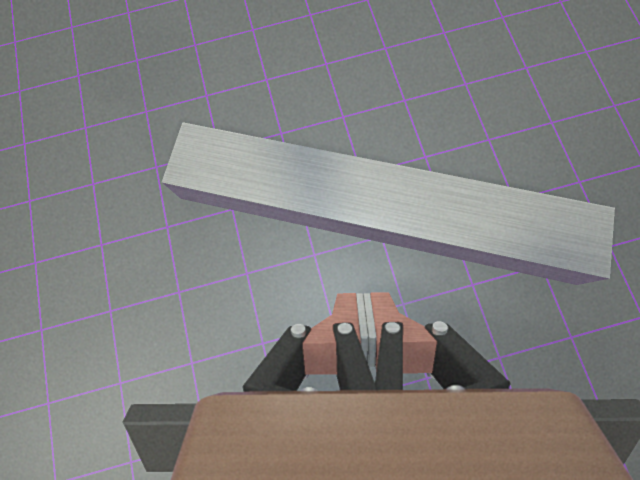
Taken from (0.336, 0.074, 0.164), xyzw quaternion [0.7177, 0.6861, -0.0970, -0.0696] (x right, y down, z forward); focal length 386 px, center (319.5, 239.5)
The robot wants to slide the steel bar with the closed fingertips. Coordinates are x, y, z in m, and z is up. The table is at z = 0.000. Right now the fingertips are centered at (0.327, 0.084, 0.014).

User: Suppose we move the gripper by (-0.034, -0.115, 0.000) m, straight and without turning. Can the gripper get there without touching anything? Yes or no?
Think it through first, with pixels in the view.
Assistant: Path of the gripper's tip: (362, 307) to (78, 236)
Height above the table: 0.014 m to 0.014 m
Nothing is in the way.
Answer: Yes

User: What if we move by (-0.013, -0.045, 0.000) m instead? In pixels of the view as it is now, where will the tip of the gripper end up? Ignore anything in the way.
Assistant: (246, 279)
